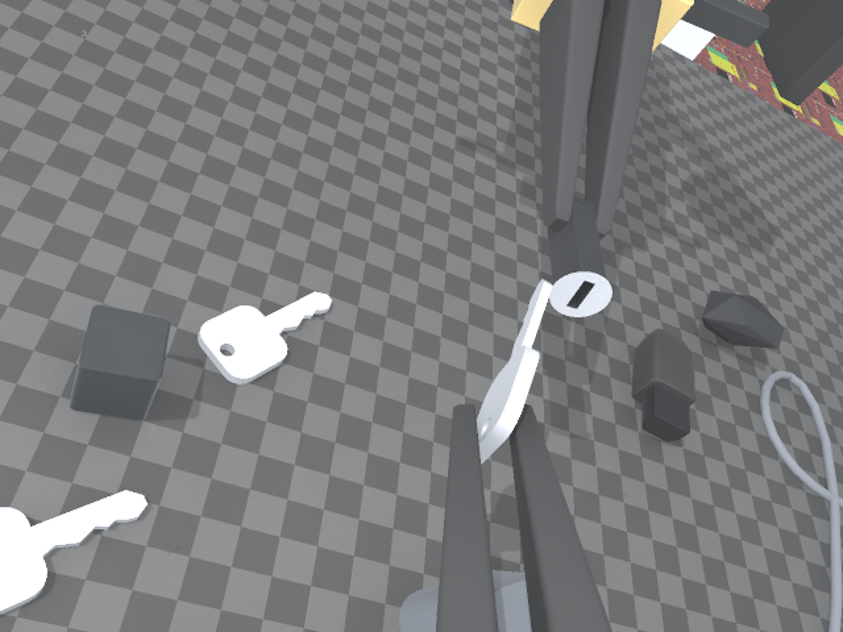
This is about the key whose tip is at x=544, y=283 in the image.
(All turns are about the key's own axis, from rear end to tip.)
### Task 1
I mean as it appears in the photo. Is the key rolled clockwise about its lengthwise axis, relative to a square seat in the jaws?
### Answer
yes
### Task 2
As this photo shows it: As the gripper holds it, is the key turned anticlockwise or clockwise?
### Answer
clockwise
